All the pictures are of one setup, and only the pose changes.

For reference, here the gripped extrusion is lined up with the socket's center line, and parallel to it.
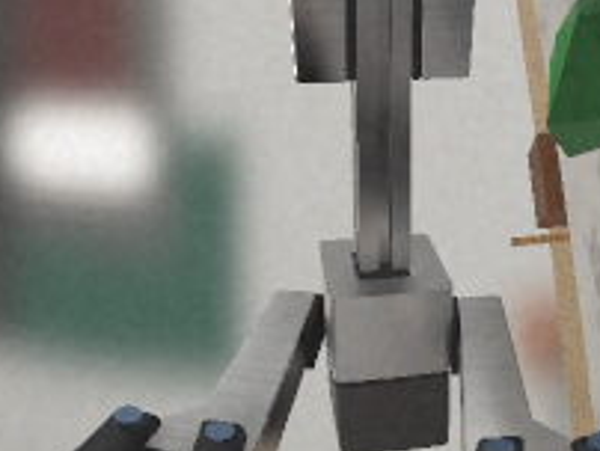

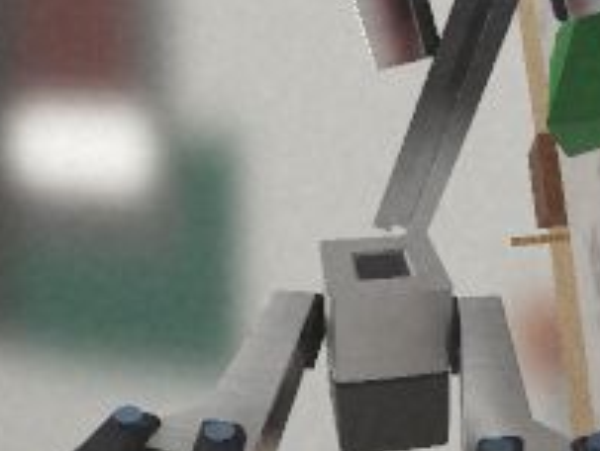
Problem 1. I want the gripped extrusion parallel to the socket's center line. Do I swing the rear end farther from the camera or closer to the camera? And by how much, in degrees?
Farther, 9°

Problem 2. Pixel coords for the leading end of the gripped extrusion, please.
(401, 220)

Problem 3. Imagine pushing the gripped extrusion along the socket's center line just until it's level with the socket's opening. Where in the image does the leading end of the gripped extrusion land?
(401, 268)

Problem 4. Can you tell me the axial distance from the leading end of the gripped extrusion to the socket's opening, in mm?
11 mm

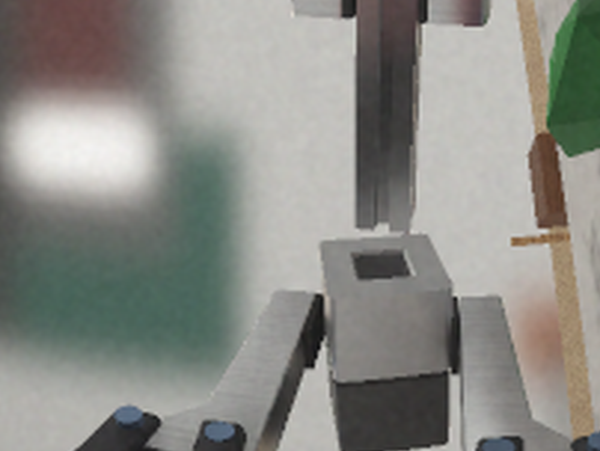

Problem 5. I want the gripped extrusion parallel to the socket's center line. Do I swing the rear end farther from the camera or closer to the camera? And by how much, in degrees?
Farther, 3°

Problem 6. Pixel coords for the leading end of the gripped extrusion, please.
(385, 218)

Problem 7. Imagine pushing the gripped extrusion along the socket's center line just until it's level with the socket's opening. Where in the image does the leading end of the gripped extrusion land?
(386, 280)

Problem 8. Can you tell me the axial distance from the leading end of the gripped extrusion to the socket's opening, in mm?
14 mm

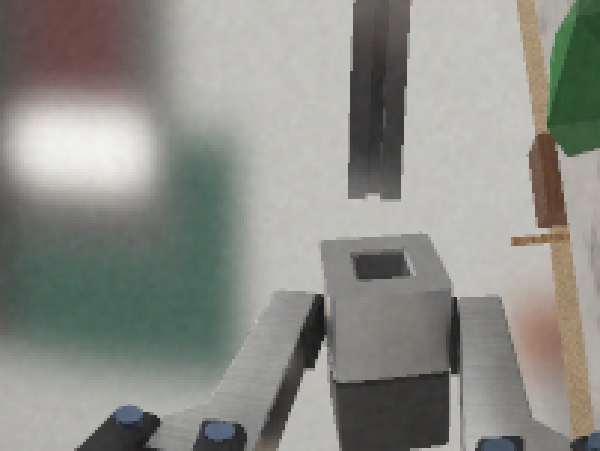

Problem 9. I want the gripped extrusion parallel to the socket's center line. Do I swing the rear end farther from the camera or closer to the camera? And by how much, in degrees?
0°

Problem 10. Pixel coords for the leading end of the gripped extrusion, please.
(373, 189)

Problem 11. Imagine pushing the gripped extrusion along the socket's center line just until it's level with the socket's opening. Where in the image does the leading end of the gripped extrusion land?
(374, 263)

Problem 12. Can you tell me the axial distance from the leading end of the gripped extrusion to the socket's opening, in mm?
17 mm

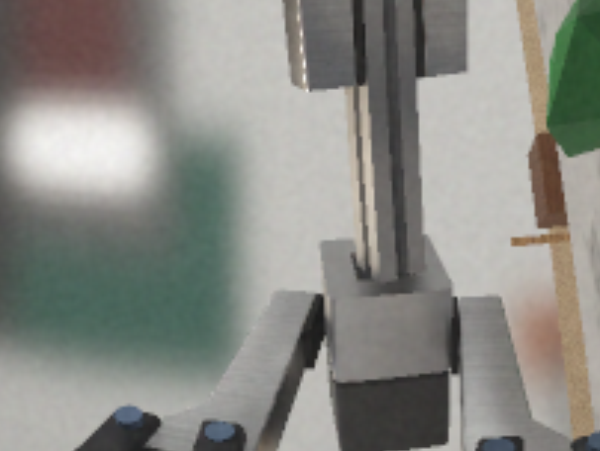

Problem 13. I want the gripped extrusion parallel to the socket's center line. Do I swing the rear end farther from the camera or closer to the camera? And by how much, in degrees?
Closer, 5°

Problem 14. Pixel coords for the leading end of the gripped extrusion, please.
(391, 268)

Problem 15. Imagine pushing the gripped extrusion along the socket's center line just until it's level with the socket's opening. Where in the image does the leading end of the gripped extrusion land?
(391, 272)

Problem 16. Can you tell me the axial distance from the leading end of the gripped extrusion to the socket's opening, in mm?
1 mm

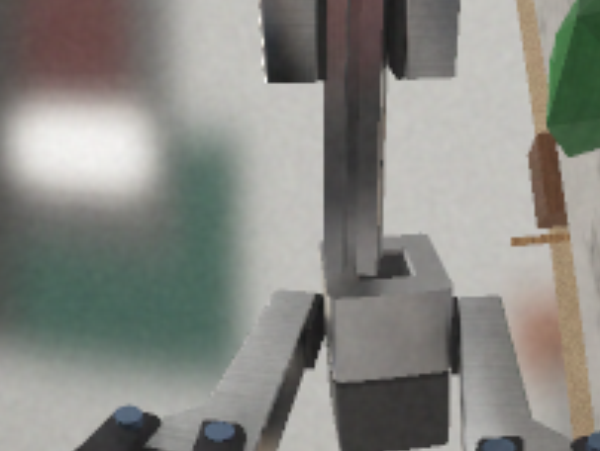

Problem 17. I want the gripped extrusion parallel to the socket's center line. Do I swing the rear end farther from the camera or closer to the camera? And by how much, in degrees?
0°

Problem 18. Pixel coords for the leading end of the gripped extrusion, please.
(354, 261)

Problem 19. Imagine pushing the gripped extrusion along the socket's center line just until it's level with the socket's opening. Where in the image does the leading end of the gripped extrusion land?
(354, 270)

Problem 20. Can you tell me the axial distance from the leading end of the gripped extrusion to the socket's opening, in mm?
2 mm

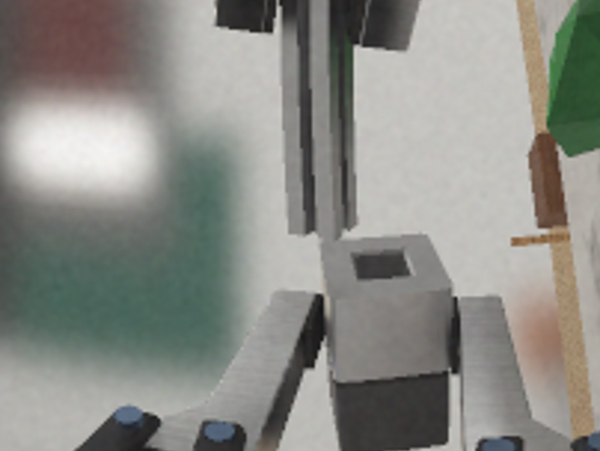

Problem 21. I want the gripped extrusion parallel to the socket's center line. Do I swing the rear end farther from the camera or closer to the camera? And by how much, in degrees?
Closer, 7°

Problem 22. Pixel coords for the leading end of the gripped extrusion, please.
(323, 229)

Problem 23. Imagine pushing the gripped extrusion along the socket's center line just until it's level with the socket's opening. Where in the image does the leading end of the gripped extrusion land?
(325, 270)

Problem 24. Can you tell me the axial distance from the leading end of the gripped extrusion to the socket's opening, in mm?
10 mm
